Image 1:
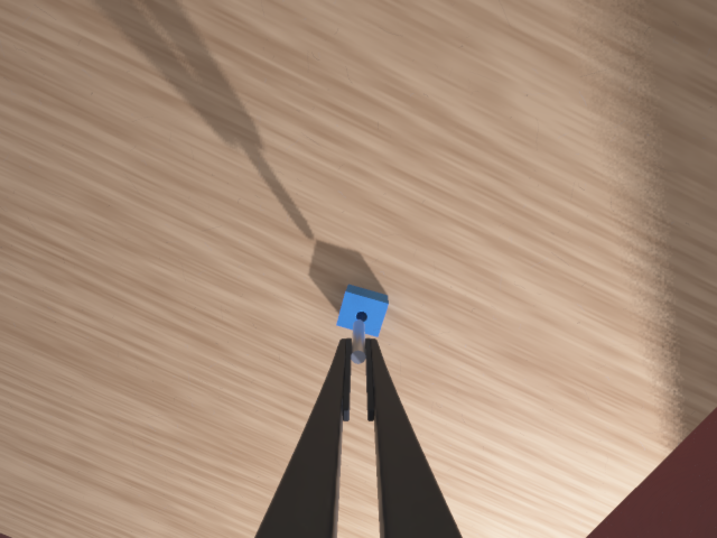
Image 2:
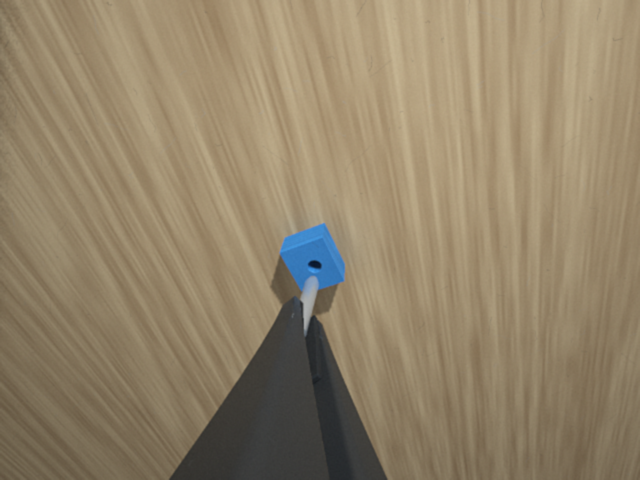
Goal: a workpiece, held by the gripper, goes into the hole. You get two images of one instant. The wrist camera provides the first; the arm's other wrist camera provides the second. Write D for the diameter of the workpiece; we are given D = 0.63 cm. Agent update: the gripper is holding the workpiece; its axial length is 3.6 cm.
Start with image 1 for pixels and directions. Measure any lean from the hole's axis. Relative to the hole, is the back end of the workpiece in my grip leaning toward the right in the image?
Yes
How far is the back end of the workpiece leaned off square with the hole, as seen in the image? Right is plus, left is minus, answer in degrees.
3.6°
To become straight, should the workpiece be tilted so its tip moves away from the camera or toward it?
It should be tilted so its tip moves toward the camera.
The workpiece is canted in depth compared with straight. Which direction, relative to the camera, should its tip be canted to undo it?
Toward the camera
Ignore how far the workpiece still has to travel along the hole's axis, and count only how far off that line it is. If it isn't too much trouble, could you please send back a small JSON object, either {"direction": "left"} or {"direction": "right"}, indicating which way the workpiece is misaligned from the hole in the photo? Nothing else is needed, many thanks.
{"direction": "left"}
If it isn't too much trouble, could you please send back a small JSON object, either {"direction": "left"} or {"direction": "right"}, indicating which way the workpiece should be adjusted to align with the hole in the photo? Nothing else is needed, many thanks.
{"direction": "right"}
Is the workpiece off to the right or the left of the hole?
It's off to the left.
